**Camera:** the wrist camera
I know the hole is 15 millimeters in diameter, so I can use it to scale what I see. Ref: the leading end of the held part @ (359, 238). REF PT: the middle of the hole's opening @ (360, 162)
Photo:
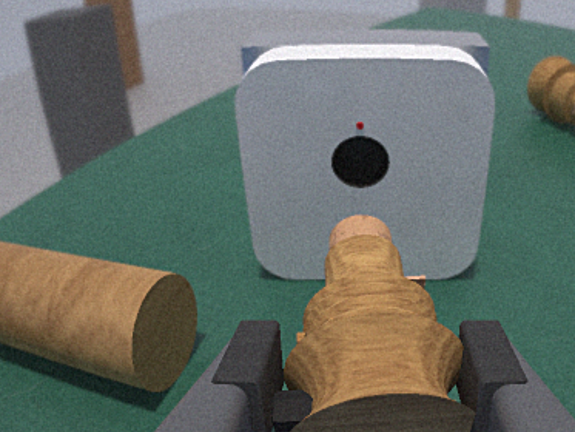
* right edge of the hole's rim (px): (389, 163)
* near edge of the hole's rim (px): (361, 135)
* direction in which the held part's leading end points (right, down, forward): [-0.09, -0.72, 0.69]
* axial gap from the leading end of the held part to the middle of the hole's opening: 25.6 mm
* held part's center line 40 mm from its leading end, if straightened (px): (356, 371)
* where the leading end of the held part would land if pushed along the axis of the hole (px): (361, 184)
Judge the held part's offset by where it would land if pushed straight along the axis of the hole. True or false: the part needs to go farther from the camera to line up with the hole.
False
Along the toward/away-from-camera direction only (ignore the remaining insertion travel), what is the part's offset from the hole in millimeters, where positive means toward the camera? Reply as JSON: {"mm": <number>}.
{"mm": -6.4}
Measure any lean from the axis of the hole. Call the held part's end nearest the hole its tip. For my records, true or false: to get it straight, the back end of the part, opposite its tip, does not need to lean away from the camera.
True
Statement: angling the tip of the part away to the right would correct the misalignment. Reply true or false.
true
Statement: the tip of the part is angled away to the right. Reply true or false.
false
